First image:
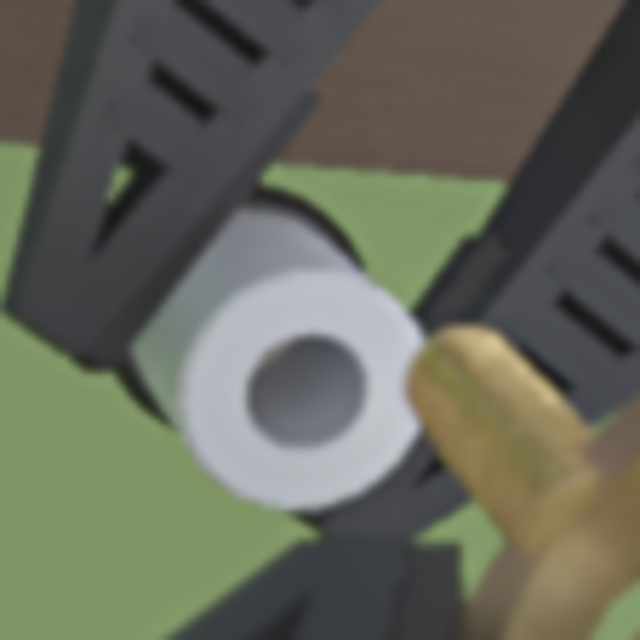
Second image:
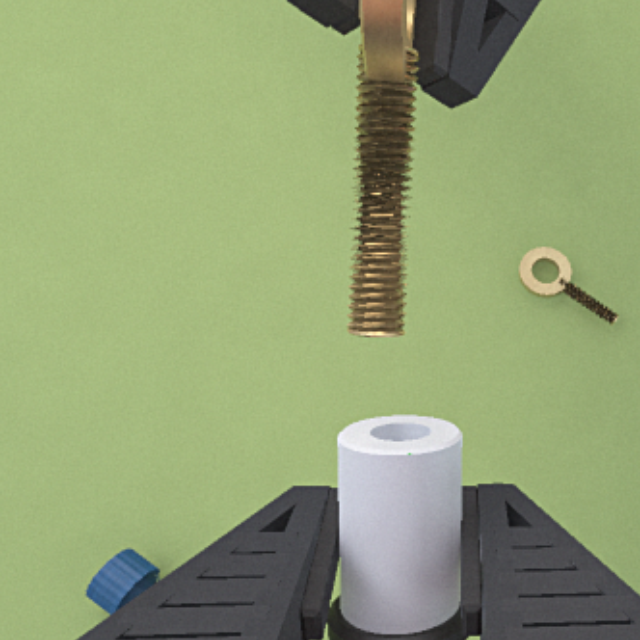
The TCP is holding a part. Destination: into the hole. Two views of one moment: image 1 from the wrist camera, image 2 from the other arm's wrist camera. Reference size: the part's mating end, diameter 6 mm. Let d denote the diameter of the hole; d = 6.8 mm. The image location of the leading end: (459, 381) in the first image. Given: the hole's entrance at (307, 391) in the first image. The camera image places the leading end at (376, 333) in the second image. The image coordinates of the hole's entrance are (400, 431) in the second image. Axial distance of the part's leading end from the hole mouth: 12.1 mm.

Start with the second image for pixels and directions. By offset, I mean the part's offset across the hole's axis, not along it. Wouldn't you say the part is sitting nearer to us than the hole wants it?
Yes

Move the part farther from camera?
Yes

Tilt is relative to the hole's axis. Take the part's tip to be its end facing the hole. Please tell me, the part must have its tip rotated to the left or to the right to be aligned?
To the right.

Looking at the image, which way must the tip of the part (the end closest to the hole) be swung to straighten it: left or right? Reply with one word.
right

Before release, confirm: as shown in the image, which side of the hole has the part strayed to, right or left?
Left

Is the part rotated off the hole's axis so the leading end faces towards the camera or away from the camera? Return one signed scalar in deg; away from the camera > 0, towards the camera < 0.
-2
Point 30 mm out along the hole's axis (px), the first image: (446, 552)
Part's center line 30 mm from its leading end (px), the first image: (609, 556)
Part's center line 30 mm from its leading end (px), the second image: (389, 24)
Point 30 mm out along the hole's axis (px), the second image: (399, 155)
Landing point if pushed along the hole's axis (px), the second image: (377, 448)
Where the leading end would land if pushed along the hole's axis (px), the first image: (403, 331)

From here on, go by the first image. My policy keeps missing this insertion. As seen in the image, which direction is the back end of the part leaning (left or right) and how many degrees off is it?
Left, 3 degrees

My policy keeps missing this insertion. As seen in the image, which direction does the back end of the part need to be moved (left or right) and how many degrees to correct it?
Right, 3 degrees

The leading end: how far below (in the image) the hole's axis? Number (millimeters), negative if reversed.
-3

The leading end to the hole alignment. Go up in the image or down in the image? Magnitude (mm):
Down, 3 mm
